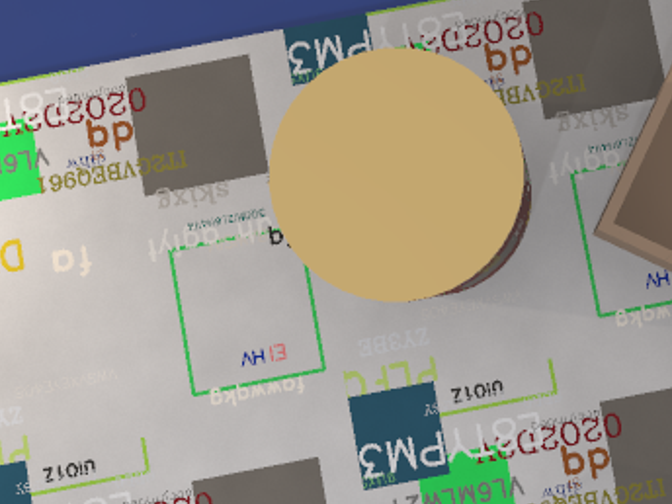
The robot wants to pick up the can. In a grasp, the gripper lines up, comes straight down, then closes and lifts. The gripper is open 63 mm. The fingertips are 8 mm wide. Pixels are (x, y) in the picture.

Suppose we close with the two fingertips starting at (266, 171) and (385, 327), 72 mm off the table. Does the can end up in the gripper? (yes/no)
no
